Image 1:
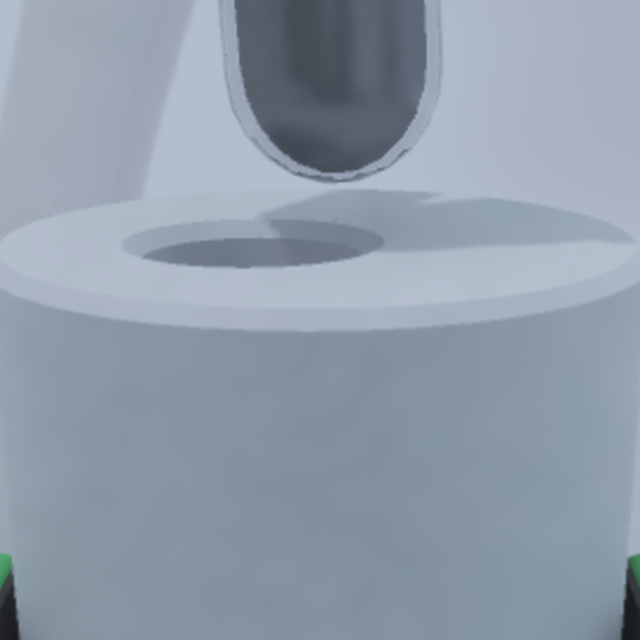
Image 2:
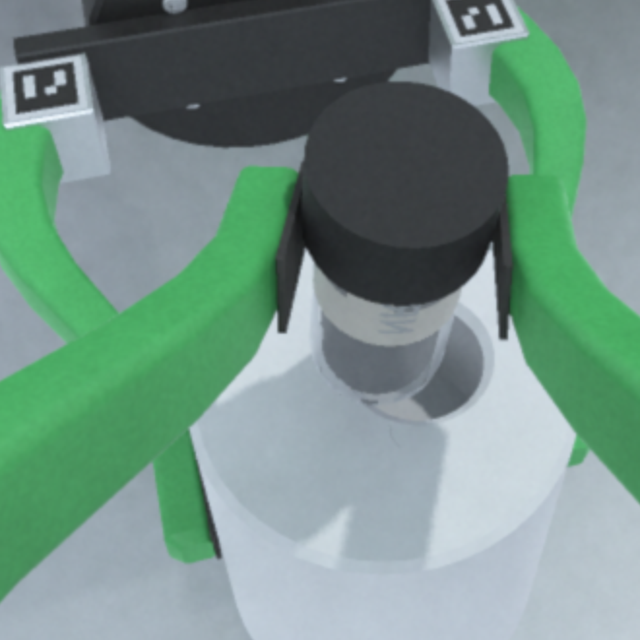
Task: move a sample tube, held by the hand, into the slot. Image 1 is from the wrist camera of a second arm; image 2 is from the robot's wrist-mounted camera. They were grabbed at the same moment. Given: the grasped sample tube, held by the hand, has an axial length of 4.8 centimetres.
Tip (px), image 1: (341, 180)
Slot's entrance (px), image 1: (253, 241)
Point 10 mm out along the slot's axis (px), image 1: (249, 117)
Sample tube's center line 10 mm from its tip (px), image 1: (333, 55)
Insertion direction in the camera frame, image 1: [0.00, 0.92, 0.39]
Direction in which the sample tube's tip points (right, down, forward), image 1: [0.06, 0.94, 0.32]
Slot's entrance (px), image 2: (418, 355)
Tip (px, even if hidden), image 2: (372, 366)
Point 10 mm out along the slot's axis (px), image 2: (420, 319)
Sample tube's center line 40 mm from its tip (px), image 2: (400, 204)
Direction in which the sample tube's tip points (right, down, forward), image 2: [-0.12, 0.57, 0.81]
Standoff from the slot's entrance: 4.6 mm
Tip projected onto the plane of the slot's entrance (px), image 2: (372, 382)
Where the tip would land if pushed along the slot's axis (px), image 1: (341, 235)
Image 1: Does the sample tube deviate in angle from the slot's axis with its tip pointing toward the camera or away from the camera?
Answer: Toward
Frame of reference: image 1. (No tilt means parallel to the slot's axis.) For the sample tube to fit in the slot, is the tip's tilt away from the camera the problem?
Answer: No
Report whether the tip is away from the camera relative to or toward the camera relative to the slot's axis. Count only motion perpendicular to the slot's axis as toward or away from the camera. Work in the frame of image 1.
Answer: Away
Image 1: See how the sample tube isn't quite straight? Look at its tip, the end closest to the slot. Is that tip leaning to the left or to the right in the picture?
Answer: Right
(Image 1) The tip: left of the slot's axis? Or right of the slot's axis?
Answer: Right
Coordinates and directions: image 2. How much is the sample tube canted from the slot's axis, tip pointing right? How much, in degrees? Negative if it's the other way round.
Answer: -4
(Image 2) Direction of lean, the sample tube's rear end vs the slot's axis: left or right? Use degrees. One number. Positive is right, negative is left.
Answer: 4
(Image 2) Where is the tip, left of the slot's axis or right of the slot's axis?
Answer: Left
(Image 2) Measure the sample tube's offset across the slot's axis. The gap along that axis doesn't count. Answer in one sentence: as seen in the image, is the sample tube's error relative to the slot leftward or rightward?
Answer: Its error is leftward.
